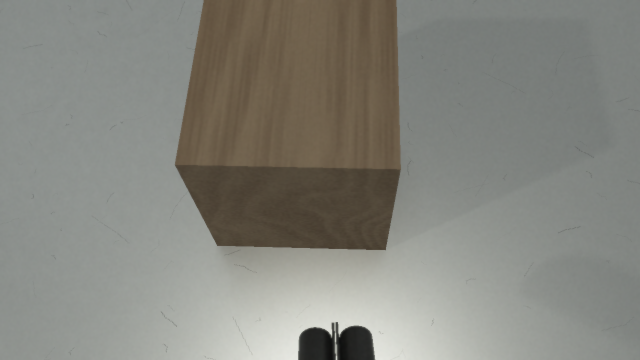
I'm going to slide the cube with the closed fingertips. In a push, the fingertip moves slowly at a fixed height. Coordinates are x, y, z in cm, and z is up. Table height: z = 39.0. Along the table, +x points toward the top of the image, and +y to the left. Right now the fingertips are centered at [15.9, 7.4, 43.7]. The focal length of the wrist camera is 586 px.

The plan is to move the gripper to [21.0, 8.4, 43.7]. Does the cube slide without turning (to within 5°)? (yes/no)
yes

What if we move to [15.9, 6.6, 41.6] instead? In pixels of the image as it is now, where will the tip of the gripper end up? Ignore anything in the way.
[367, 358]
